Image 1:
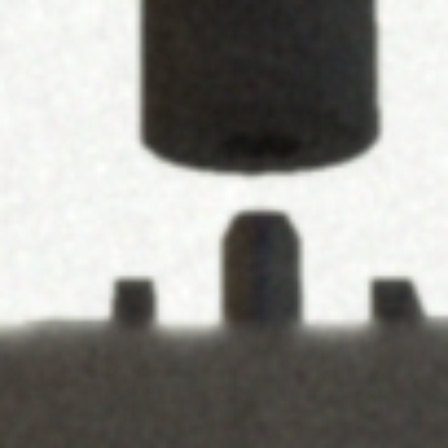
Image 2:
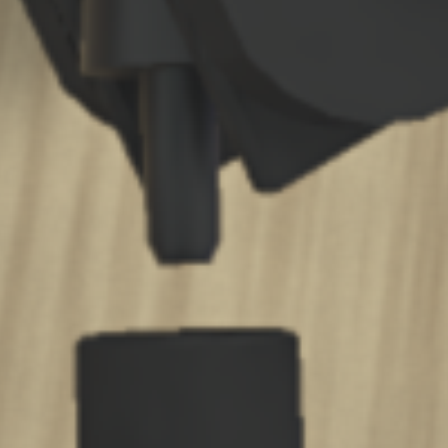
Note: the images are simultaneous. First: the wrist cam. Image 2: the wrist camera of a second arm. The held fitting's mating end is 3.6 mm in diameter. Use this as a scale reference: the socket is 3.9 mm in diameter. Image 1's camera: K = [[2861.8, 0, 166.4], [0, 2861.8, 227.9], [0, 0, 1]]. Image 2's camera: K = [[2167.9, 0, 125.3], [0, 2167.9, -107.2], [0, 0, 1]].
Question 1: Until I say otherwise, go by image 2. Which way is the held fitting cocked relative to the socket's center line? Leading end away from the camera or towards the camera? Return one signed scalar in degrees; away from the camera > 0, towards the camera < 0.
0.0
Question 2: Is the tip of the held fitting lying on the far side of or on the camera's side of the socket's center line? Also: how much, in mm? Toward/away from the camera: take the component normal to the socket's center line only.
0.0 mm
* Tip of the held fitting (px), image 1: [260, 215]
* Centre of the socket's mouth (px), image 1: [259, 146]
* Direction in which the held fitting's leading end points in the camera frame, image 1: [-0.01, -0.97, 0.25]
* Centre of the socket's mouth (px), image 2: [186, 332]
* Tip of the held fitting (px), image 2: [184, 265]
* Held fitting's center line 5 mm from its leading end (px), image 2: [181, 157]
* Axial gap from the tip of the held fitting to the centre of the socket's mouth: 3.1 mm
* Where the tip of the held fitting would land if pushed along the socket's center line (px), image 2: [186, 332]
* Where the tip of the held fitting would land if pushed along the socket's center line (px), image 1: [259, 146]
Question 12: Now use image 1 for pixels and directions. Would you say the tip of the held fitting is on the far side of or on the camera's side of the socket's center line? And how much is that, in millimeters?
0.0 mm
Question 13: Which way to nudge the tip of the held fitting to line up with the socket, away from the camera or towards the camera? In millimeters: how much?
0.0 mm
